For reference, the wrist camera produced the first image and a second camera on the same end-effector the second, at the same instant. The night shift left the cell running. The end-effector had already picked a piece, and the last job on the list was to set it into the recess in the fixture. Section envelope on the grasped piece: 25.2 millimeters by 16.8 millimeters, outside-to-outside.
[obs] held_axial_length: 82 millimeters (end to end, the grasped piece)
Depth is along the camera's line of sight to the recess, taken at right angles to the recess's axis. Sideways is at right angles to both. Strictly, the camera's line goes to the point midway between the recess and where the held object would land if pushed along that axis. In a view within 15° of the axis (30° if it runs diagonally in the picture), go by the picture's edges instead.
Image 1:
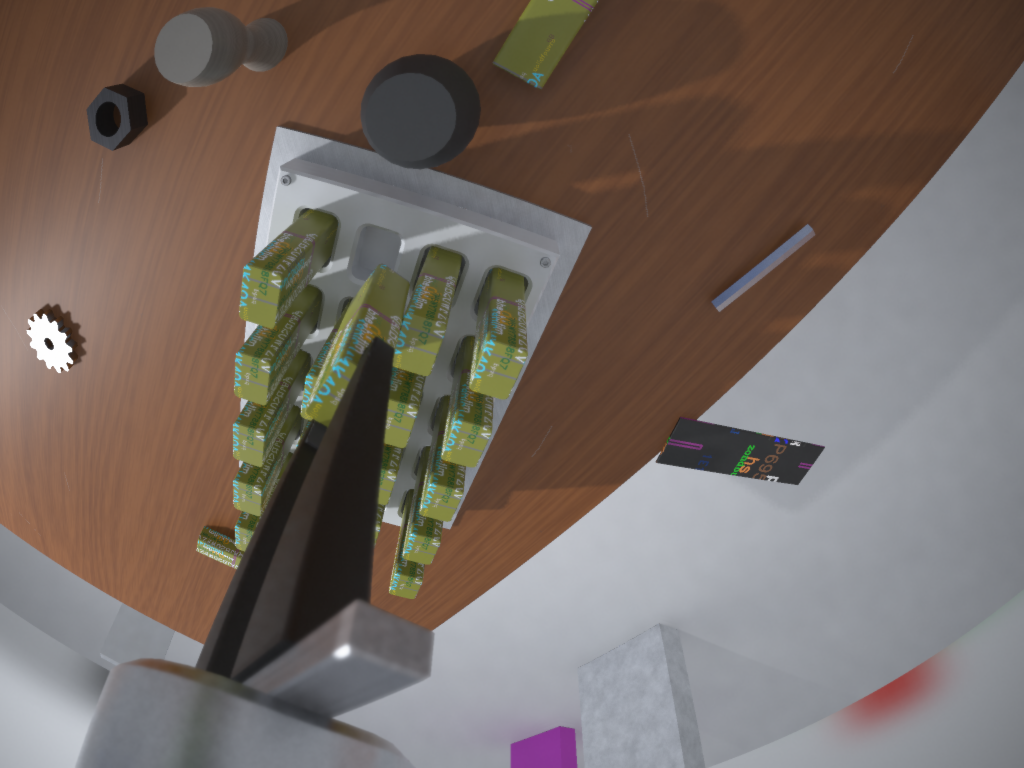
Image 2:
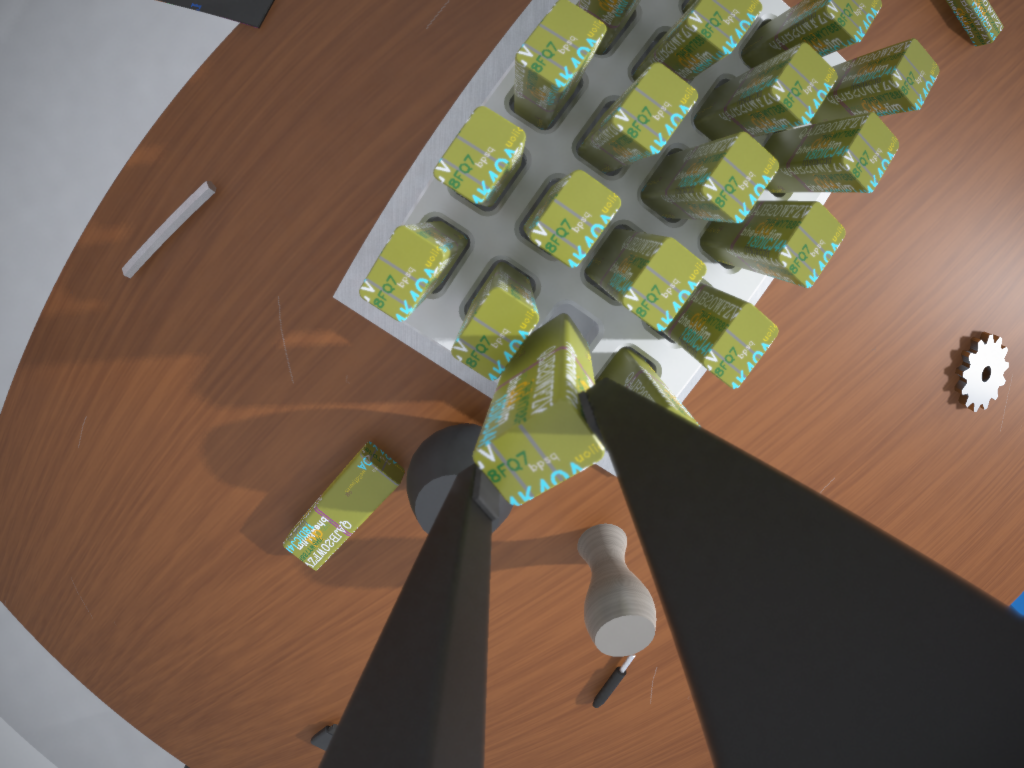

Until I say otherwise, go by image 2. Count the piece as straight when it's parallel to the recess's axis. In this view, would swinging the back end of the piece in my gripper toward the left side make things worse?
Yes
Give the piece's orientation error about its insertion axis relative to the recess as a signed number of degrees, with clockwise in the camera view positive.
20.2°
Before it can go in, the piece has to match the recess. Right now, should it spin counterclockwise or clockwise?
counterclockwise
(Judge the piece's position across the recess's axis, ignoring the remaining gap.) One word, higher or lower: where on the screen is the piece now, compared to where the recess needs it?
higher
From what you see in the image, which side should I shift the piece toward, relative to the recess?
The right
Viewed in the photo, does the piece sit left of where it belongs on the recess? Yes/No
Yes
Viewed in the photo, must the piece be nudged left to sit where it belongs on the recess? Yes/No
No
